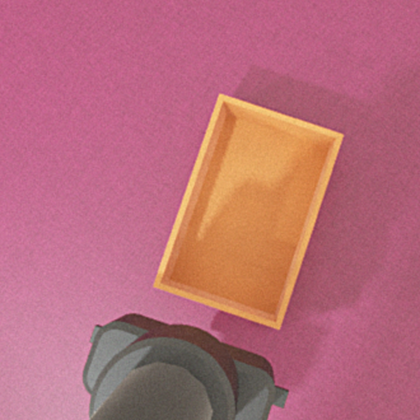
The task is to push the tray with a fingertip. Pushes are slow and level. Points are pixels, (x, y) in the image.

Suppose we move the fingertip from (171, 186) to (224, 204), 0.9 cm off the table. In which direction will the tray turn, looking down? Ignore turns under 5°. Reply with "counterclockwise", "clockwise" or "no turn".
no turn

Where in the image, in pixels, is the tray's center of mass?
(249, 212)
